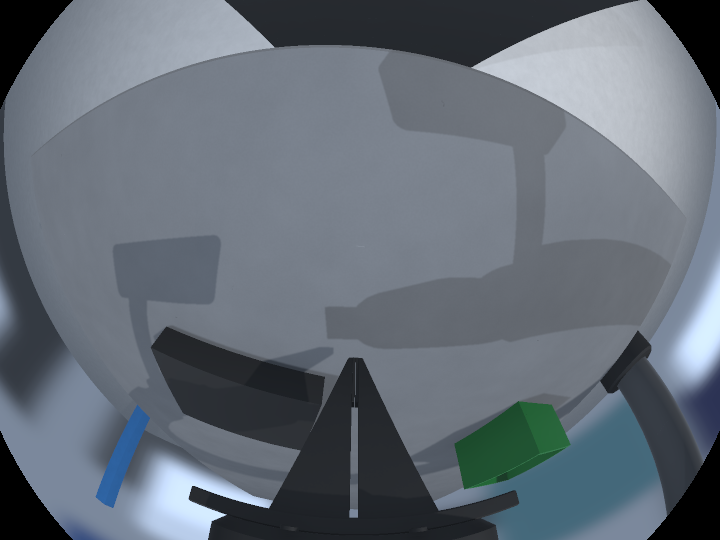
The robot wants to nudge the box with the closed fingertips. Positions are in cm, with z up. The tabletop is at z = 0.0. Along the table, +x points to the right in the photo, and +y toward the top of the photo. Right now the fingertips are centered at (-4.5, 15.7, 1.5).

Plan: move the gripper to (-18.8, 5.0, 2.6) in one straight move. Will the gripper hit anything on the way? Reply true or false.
true
